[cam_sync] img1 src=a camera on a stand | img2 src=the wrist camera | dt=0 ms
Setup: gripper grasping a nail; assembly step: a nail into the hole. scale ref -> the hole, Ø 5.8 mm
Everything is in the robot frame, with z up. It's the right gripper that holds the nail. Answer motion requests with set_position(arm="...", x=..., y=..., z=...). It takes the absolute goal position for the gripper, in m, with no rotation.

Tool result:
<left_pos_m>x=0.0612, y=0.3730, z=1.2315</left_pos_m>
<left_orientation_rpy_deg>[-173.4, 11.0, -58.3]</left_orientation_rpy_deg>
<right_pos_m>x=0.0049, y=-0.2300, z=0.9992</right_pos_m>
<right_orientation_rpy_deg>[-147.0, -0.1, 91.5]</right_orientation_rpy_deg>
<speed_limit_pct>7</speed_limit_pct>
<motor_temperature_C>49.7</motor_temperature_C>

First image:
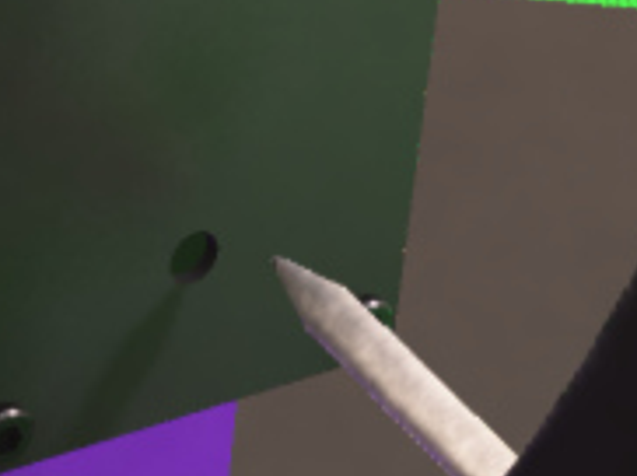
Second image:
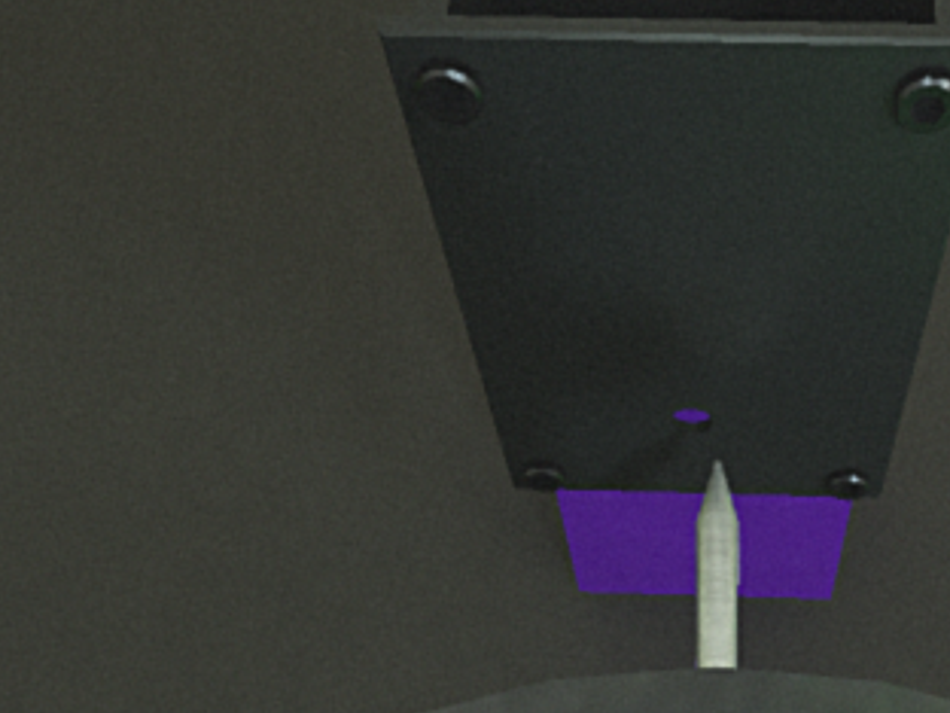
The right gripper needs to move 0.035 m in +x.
set_position(arm="right", x=0.0399, y=-0.2300, z=0.9992)
